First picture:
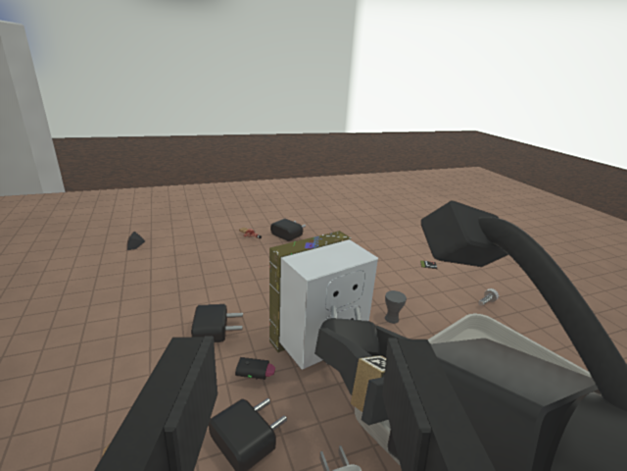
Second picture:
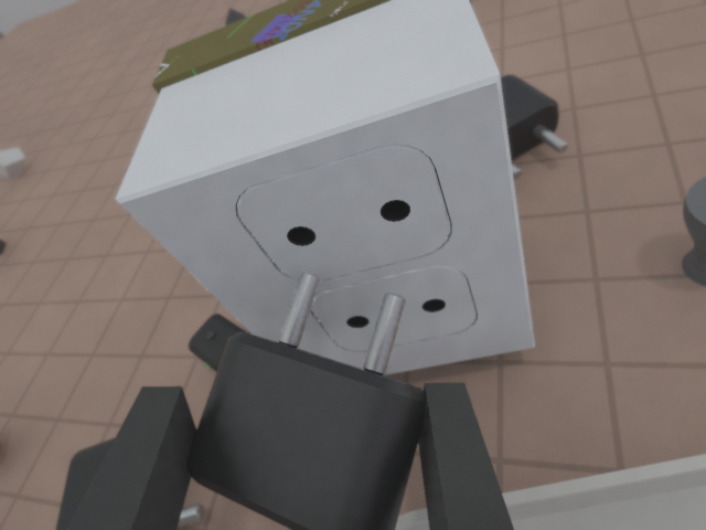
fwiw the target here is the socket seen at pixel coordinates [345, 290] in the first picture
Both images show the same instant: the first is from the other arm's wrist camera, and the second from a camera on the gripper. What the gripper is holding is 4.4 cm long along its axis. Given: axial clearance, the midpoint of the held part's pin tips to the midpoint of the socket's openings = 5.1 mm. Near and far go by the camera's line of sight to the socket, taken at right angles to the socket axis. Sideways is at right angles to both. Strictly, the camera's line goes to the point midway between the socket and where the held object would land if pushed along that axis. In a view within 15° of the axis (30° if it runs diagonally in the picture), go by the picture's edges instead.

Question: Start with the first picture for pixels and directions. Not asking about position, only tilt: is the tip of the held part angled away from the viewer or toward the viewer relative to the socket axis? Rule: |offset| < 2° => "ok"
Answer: away
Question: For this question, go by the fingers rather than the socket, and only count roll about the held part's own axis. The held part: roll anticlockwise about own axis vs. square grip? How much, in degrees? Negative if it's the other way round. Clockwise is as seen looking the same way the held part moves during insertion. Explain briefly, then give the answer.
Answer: Across its tip, its midline runs from (330, 306) to (358, 308)
Square in the fingers, that would run from (332, 303) to (356, 311)
So it's rolled about 19° anticlockwise
Answer: 19
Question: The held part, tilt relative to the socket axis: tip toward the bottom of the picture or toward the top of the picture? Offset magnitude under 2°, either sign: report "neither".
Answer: up
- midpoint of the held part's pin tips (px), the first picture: (344, 307)
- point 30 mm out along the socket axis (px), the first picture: (371, 311)
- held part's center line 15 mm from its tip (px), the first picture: (347, 324)
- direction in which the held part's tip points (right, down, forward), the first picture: [-0.07, -0.70, 0.71]
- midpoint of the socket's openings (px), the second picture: (347, 224)
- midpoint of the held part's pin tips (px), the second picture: (351, 284)
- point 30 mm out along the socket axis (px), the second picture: (350, 368)
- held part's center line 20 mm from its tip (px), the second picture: (321, 381)
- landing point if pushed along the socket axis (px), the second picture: (351, 264)
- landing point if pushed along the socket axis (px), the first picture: (340, 304)
